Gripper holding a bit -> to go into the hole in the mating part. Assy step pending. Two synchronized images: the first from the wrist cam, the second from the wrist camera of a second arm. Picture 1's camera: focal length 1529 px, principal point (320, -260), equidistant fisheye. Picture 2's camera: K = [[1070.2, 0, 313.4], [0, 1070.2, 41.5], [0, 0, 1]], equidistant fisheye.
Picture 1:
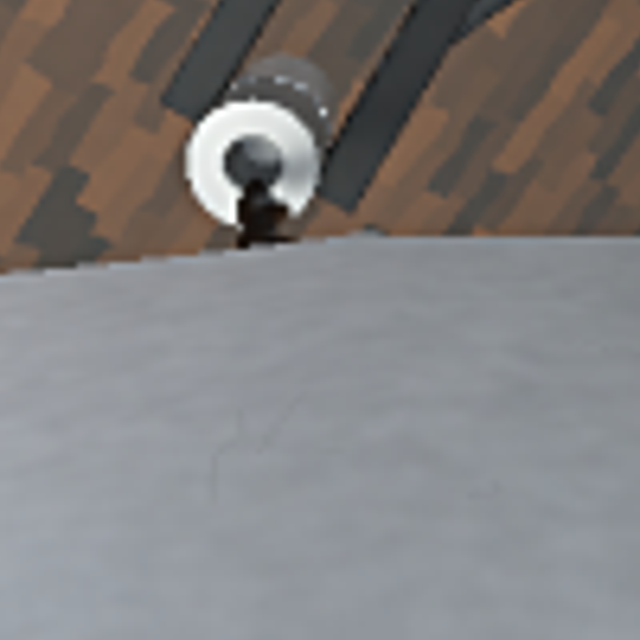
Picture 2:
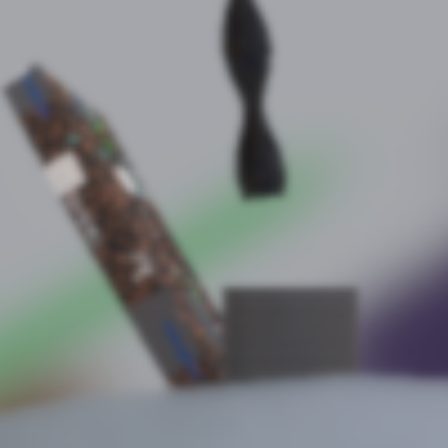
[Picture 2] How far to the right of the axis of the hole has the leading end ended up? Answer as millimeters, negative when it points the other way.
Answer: -4
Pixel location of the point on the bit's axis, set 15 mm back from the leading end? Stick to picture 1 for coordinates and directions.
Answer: (265, 228)
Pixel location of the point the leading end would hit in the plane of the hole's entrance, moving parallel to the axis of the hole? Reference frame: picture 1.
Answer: (272, 179)
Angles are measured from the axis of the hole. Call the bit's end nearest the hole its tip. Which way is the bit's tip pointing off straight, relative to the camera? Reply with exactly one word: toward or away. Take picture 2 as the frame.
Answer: away
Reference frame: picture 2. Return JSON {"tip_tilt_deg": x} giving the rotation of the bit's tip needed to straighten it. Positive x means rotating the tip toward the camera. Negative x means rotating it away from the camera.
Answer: {"tip_tilt_deg": 4}
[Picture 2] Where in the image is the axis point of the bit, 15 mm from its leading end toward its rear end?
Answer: (252, 94)
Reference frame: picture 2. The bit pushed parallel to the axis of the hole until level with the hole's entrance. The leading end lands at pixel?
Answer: (263, 287)
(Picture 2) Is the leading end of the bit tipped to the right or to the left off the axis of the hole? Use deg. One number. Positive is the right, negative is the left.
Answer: 6
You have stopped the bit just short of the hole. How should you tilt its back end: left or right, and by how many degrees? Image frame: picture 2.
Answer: Right, 6°
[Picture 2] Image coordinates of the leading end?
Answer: (263, 198)
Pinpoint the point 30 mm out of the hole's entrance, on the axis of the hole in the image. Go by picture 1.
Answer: (224, 216)
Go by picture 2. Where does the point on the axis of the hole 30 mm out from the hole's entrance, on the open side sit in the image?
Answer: (288, 78)
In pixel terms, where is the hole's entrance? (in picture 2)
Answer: (289, 287)
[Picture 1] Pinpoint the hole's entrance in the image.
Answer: (252, 164)
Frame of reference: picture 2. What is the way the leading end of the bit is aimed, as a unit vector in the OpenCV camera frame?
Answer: [0.11, 0.98, -0.15]
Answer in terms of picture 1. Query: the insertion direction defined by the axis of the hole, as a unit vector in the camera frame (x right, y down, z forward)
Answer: [0.08, 0.05, 1.00]
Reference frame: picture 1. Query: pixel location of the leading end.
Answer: (262, 200)
